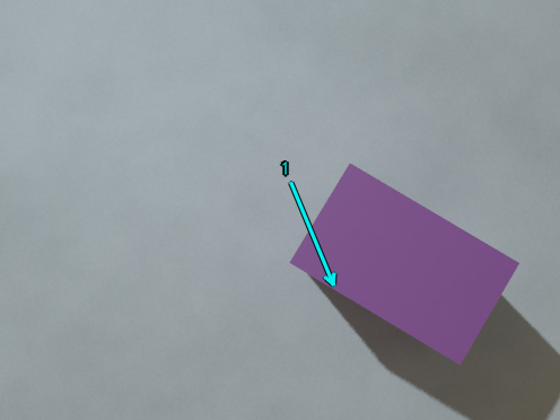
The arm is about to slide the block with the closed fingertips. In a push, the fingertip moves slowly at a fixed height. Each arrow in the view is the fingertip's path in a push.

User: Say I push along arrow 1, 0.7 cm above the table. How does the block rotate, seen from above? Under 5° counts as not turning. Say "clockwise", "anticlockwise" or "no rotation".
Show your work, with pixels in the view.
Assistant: The push goes from (291, 183) to (333, 284).
In the view, it goes mostly down.
The center of mass is at (398, 268). Projected to the push's height, it's at (394, 271).
The push's line passes left of the center of mass.
Pushing down, left of the center of mass, turns it counterclockwise.
Answer: anticlockwise
